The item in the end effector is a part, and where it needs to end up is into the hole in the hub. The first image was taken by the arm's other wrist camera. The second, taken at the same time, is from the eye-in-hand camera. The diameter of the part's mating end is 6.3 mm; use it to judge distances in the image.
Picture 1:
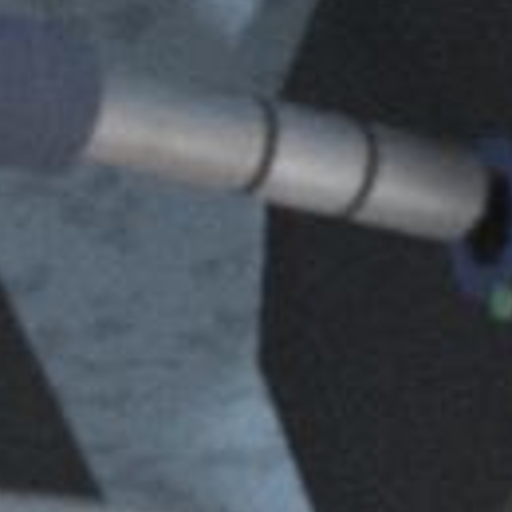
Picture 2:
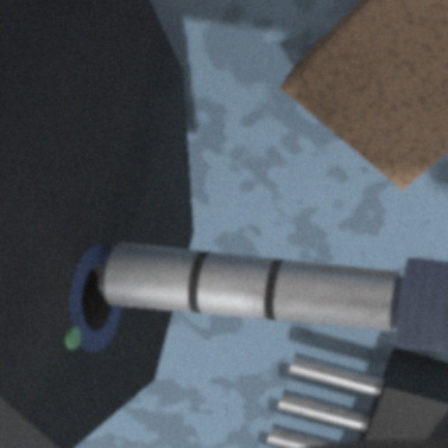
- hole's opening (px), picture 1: (489,217)
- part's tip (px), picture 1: (466,194)
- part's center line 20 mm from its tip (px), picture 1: (204,135)
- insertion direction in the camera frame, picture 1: [0.97, 0.14, 0.20]
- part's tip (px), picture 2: (107,272)
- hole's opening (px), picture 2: (97,298)
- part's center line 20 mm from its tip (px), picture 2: (306,292)
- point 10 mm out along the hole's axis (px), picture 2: (196,298)
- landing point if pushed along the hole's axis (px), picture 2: (103,272)
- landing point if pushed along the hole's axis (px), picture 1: (472,195)

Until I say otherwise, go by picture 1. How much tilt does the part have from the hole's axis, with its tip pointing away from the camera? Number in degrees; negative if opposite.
6

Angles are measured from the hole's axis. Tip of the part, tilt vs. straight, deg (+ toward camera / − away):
-6°

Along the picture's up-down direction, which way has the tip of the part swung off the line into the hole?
Downward

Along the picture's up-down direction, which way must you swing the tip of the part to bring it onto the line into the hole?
Upward

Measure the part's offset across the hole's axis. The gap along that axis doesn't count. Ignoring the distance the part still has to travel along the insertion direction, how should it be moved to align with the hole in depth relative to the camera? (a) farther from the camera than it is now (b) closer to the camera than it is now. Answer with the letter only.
b

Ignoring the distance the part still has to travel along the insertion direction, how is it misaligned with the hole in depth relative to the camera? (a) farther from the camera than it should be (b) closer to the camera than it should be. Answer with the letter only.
a

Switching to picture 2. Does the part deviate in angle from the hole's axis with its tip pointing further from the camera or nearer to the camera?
nearer

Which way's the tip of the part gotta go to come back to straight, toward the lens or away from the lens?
Away
